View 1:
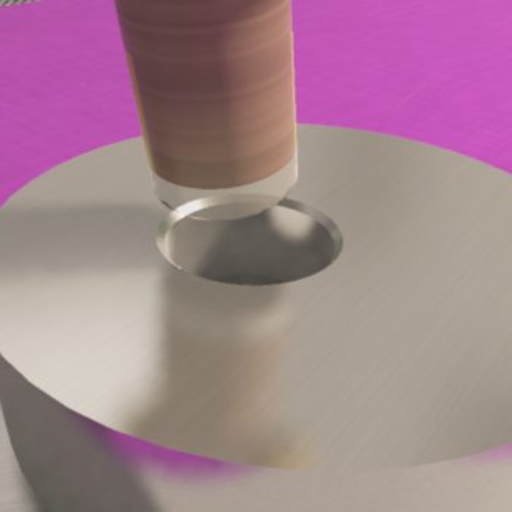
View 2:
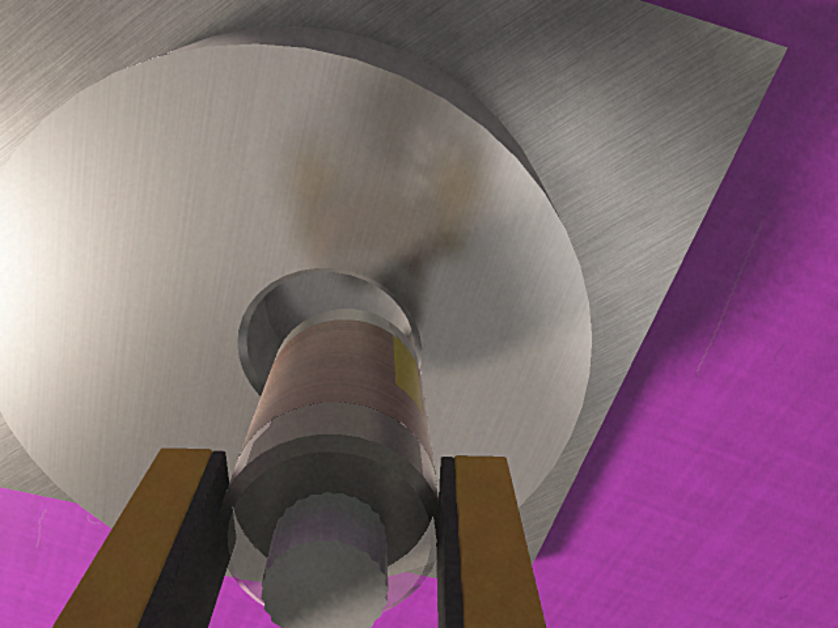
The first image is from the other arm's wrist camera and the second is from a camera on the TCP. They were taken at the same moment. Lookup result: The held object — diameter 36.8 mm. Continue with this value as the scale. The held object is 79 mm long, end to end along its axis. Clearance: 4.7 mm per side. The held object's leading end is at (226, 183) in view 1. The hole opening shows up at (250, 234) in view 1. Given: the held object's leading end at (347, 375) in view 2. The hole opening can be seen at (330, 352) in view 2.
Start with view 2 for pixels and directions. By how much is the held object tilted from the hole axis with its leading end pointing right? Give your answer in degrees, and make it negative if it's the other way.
-1
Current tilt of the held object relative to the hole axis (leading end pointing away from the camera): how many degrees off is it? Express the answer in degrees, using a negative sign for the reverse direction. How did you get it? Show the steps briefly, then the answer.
Leading end at (347, 375)
50 mm back along its center line: (336, 483)
If it were straight, that would be at (321, 517)
The difference has a component of 32.9 px toward the camera
At about 4.09 px/mm, that's 32.9 / 4.09 = 8.0 mm
Its back end leans asin(8.0 / 50) = 9° that way, so its leading end points away from the camera
=> 9
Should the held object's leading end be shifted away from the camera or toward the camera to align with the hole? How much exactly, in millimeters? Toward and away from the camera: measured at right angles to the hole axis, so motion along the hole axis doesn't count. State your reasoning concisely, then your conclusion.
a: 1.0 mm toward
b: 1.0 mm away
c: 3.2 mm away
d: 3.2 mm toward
View 2: leading end at (347, 375), hole at (330, 352)
View 1: leading end at (226, 183), hole at (250, 234)
Let g be the gap along the axis, d the offset away from view 2's camera, and s the offset to the right in view 2
s ≈ 5.7 mm
In view 2 it looks 4.6 mm out along the axis: 0.52 g + 0.85 d - 0.02 s = 4.6
In view 1 it looks 12.7 mm out along the axis: 0.88 g + 0.41 d + 0.25 s = 12.7
Solving: g = 14.3 mm, d = -3.2 mm
=> c
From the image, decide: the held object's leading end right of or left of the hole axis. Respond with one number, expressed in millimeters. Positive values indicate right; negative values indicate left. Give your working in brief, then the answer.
Leading end at (347, 375), hole at (330, 352)
Gap along the axis ≈ 14.3 mm
Pushed straight in, it lands at (352, 347)
Its miss has a component of 21.2 px right
Scale that way ≈ 3.7 px/mm
Offset = 21.2 / 3.7 = 5.7 mm
=> 5.7
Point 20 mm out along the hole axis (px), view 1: (252, 164)
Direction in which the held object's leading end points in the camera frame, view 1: [0.06, 0.71, 0.70]
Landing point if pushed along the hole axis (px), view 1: (226, 233)
